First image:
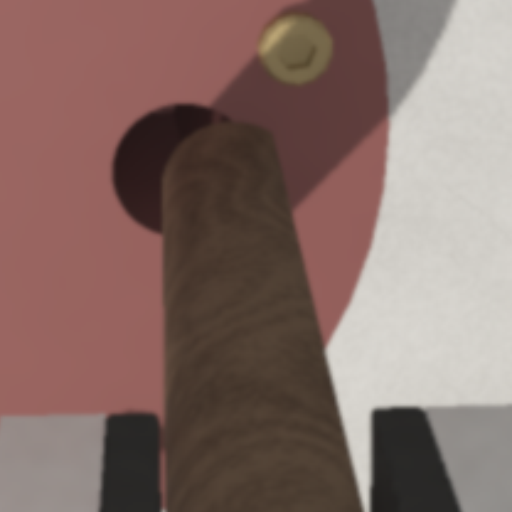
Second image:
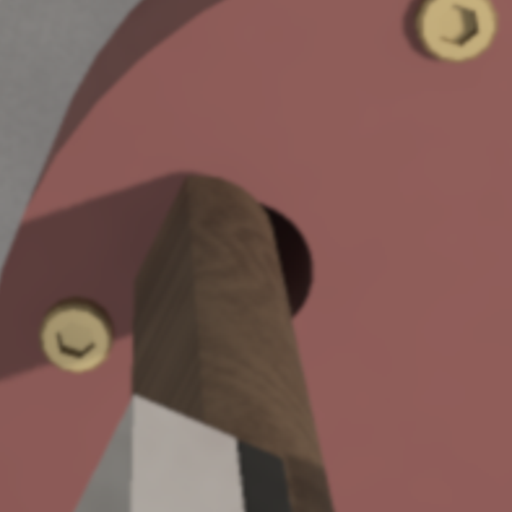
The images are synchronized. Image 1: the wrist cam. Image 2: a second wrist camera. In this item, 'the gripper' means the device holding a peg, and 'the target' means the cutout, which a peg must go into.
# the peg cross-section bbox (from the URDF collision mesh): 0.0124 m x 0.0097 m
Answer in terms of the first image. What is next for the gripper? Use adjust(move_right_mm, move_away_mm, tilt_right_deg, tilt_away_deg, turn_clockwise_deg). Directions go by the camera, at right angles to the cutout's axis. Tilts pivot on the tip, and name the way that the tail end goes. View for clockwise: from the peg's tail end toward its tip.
adjust(-3.9, -2.0, 3, 0, 23)

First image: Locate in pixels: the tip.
(232, 188)

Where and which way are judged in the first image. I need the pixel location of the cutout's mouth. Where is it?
(183, 171)

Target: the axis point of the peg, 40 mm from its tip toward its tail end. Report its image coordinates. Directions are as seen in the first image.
(271, 459)

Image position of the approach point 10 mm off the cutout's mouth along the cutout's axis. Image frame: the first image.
(192, 217)

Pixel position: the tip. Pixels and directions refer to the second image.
(198, 245)

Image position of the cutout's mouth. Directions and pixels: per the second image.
(238, 270)

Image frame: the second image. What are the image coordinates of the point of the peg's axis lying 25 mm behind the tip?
(211, 395)

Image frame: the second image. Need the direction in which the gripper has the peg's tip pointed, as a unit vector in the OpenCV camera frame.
[0.01, -0.23, 0.97]

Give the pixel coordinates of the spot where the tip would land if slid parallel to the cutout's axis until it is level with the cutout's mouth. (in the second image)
(199, 238)

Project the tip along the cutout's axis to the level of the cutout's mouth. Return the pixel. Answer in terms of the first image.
(230, 181)
